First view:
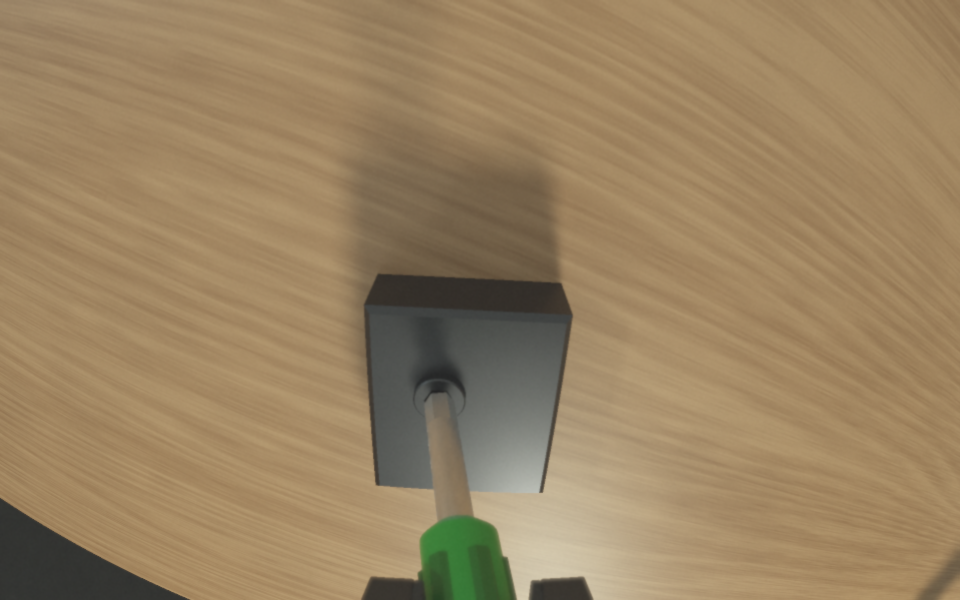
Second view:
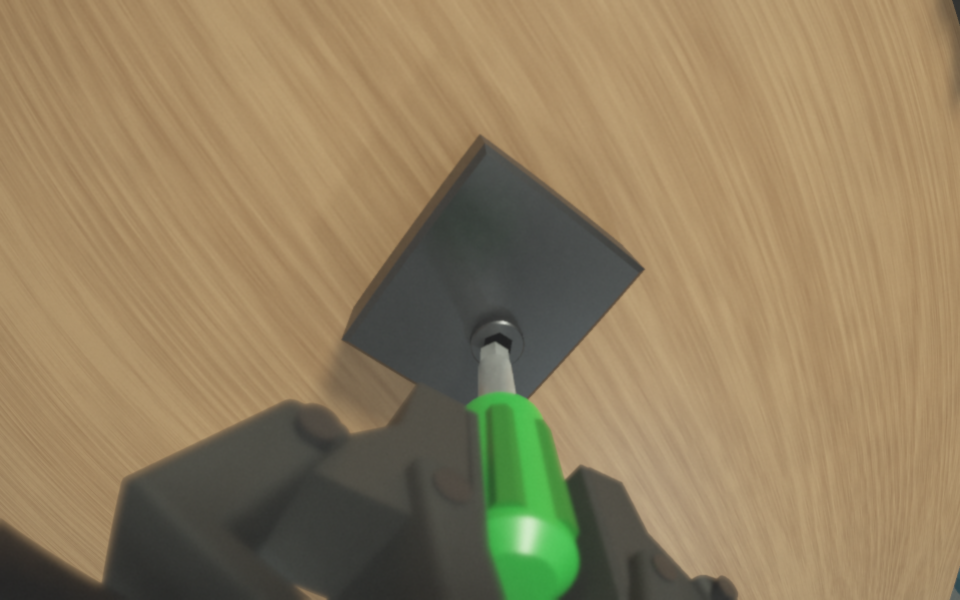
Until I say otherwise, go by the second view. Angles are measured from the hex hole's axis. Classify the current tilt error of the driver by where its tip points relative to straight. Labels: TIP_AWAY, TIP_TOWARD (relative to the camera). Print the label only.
TIP_AWAY

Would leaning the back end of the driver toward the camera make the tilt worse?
Yes

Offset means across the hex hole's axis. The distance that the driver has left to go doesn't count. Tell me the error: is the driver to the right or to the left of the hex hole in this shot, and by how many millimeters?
To the left, 1.4 millimeters

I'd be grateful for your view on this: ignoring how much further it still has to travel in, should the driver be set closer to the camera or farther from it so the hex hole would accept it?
closer

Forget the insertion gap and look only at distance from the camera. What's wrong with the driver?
Too far from the camera.
